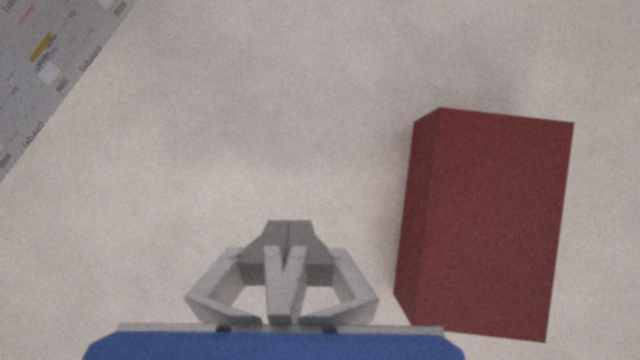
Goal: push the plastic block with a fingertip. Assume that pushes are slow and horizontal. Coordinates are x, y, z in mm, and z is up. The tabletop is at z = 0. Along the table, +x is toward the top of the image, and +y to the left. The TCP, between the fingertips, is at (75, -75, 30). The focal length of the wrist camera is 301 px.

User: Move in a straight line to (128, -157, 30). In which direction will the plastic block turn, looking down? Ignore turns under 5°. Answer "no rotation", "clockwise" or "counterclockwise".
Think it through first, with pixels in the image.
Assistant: The push goes from (290, 232) to (469, 117).
In the image, it goes mostly right.
The center of mass is at (471, 219). Projected to the push's height, it's at (484, 223).
The push's line passes above the center of mass.
Pushing right, above the center of mass, turns it clockwise.
Answer: clockwise
